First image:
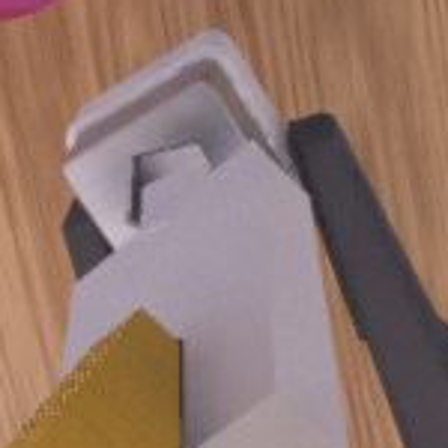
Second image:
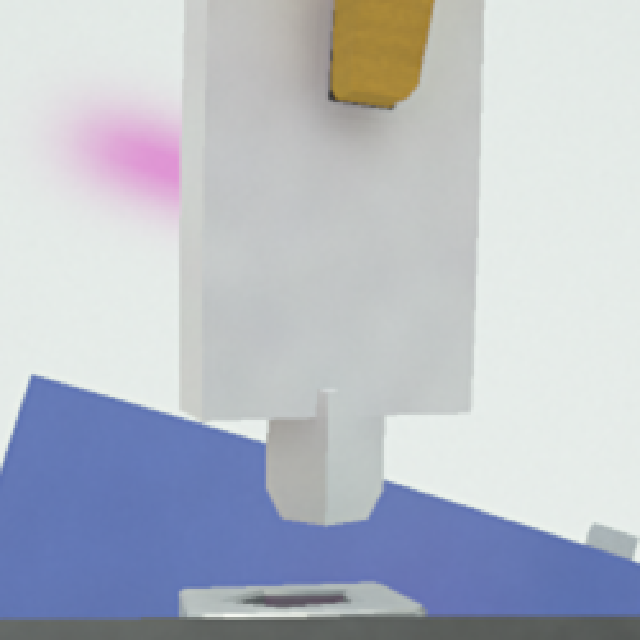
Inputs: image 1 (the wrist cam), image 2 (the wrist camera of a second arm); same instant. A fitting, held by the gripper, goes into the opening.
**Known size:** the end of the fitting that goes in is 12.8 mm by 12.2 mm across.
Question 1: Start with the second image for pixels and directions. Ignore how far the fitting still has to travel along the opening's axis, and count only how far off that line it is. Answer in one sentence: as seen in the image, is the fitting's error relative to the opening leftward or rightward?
Its error is rightward.
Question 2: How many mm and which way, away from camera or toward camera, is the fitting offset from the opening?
2 mm away from the camera.
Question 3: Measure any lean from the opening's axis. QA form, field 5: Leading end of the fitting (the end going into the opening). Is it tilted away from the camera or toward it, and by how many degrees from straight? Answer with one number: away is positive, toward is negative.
9°
